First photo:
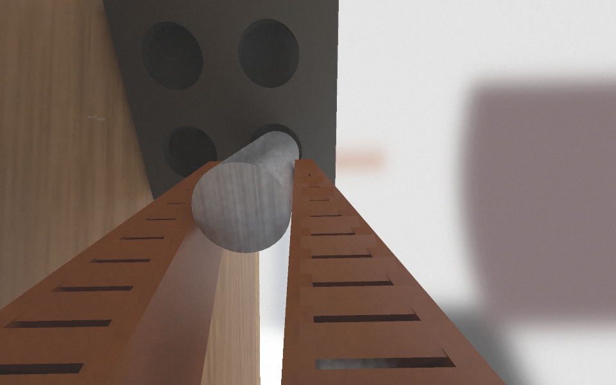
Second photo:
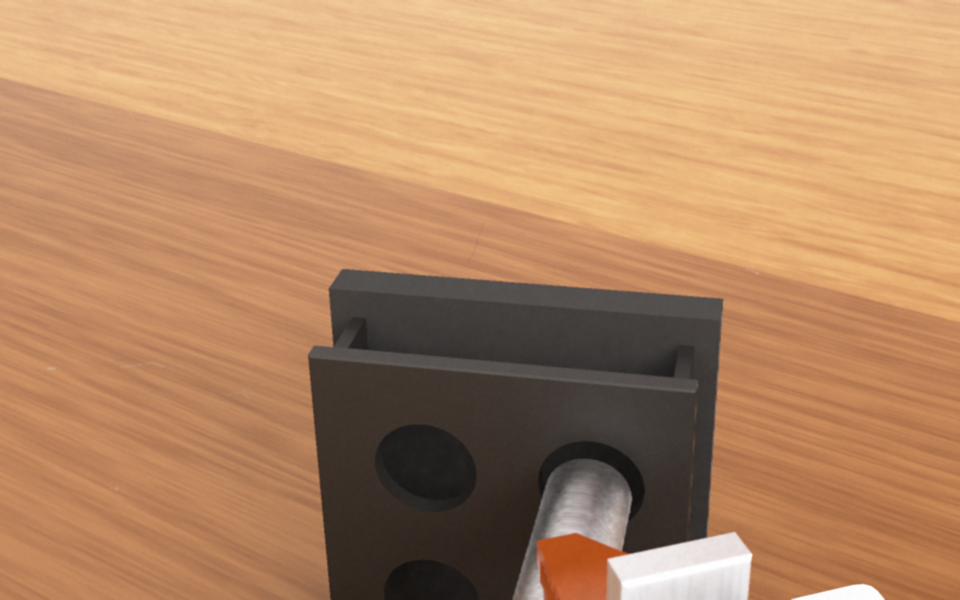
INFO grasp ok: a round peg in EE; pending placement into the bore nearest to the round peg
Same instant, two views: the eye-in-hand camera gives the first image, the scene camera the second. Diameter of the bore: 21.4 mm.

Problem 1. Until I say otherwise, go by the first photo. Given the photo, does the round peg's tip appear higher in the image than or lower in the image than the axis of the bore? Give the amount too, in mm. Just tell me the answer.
lower, 0.1 mm

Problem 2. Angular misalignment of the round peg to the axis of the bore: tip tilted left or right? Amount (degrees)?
0°
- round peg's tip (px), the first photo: [276, 153]
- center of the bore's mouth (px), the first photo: [275, 151]
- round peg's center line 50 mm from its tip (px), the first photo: [244, 206]
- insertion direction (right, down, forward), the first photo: [0.00, -0.33, 0.94]
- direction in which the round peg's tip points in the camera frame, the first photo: [0.00, -0.33, 0.94]
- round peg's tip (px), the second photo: [588, 495]
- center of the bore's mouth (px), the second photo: [591, 486]
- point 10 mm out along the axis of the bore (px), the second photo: [583, 516]
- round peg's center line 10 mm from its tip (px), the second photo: [580, 525]
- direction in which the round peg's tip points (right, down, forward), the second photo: [0.21, -0.46, 0.86]
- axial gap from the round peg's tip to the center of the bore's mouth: 4.6 mm
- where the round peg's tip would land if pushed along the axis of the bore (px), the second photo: [591, 481]
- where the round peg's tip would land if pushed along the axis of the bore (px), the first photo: [278, 151]

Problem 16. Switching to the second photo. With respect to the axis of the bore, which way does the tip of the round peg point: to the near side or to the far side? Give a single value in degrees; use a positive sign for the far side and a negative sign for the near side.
0
